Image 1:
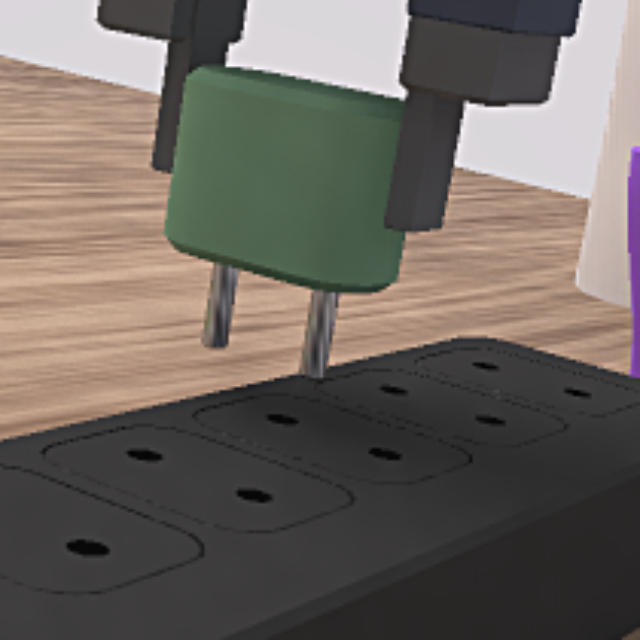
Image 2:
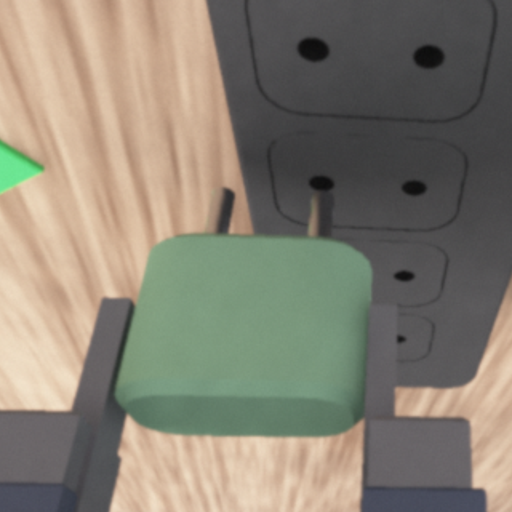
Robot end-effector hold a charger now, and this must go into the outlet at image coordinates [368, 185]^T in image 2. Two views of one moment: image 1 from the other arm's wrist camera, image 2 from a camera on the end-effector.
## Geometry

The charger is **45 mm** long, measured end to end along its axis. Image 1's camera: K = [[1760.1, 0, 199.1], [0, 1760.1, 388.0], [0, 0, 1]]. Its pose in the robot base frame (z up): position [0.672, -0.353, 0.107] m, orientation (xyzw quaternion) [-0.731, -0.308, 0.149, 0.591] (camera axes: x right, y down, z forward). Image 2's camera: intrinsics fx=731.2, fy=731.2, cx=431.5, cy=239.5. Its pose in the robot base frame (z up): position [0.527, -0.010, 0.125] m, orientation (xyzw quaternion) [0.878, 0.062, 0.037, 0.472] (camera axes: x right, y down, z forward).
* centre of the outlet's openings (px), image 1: (332, 436)
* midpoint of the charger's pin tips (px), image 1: (261, 361)
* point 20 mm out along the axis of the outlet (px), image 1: (354, 311)
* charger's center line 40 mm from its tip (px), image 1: (301, 115)
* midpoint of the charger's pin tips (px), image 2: (274, 193)
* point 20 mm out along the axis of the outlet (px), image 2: (363, 269)
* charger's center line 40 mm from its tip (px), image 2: (246, 389)
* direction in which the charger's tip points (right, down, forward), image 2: [-0.01, -0.83, 0.55]
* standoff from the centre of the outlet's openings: 7 mm
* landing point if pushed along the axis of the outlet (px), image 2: (277, 166)
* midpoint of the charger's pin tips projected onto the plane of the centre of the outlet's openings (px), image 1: (255, 401)
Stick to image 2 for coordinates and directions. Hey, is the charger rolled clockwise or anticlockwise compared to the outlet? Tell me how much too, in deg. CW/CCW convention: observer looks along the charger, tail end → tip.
anticlockwise, 1°
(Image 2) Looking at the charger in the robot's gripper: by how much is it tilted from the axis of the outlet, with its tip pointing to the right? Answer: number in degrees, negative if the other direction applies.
0
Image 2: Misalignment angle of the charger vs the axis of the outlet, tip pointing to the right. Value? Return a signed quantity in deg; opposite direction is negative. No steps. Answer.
0
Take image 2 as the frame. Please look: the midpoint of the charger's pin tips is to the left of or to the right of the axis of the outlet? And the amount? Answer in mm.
left, 18 mm
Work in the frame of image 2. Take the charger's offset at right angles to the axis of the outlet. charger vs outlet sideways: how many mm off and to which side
18 mm, left
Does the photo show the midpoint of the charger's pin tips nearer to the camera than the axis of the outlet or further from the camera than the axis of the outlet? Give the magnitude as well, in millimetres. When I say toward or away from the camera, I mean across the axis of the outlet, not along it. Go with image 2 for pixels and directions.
nearer, 3 mm
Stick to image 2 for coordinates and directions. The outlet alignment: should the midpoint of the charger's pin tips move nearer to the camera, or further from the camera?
further
